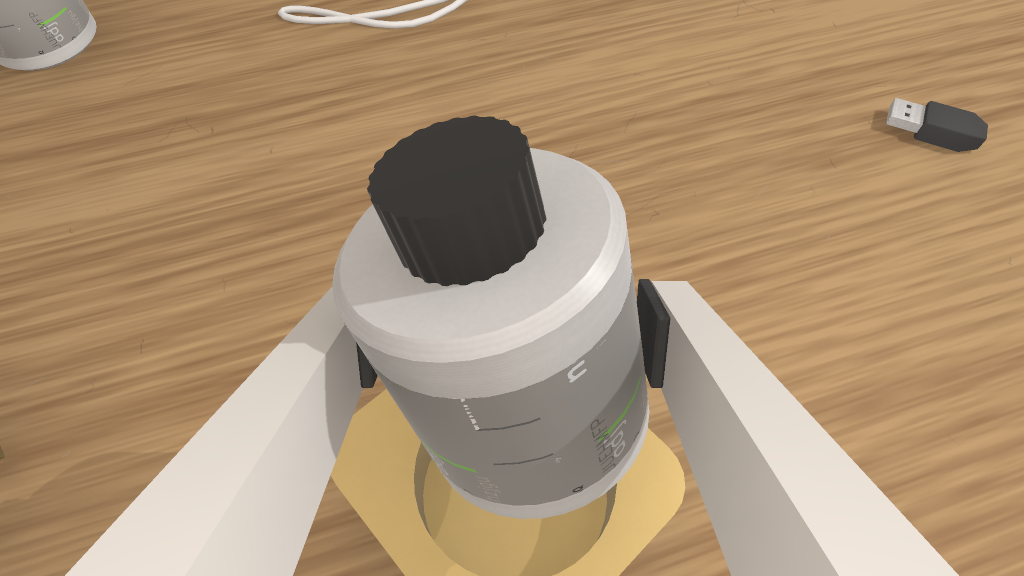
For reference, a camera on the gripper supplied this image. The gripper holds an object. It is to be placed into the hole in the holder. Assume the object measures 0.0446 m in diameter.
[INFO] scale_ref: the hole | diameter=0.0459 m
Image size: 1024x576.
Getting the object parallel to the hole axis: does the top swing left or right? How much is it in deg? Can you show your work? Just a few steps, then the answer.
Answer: Bottom at (538, 415)
50 mm back along its center line: (473, 237)
If it were straight, that would be at (552, 286)
The difference has a component of 83.0 px left
At about 7.04 px/mm, that's 83.0 / 7.04 = 11.8 mm
Its top leans asin(11.8 / 50) = 14° that way, so its bottom points right
Answer: Right, 14°
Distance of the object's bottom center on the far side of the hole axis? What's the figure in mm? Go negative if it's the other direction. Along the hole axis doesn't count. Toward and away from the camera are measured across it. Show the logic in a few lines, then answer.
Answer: Bottom at (538, 415), hole at (515, 471)
Gap along the axis ≈ 20.1 mm
Pushed straight in, it lands at (535, 446)
Its miss has a component of 26.5 px away from the camera
Scale that way ≈ 4.33 px/mm
Offset = 26.5 / 4.33 = 6.1 mm
Answer: 6.1
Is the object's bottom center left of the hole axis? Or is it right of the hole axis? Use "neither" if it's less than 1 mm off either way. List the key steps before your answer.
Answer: Bottom at (538, 415), hole at (515, 471)
Gap along the axis ≈ 20.1 mm
Pushed straight in, it lands at (535, 446)
Its miss has a component of 18.5 px right
Scale that way ≈ 4.36 px/mm
Offset = 18.5 / 4.36 = 4.2 mm
Answer: Right
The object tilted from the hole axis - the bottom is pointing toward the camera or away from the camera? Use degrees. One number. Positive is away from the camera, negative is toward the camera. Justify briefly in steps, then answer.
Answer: Bottom at (538, 415)
50 mm back along its center line: (473, 237)
If it were straight, that would be at (552, 286)
The difference has a component of 53.3 px away from the camera
At about 5.83 px/mm, that's 53.3 / 5.83 = 9.1 mm
Its top leans asin(9.1 / 50) = 10° that way, so its bottom points toward the camera
Answer: -10
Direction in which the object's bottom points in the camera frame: [0.22, 0.67, 0.71]
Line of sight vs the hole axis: 15°
